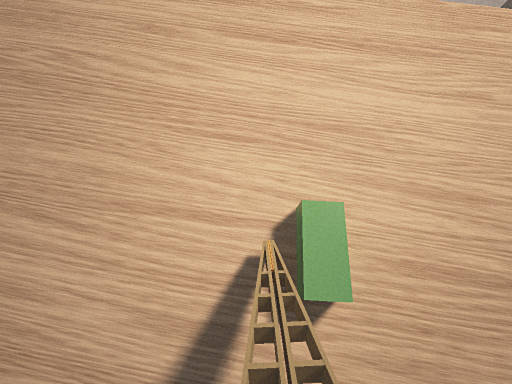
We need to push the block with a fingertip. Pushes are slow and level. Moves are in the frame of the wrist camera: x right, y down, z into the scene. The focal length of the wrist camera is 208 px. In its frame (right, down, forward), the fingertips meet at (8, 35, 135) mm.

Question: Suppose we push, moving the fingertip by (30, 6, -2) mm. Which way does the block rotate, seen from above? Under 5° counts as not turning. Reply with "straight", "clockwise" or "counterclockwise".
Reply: counterclockwise
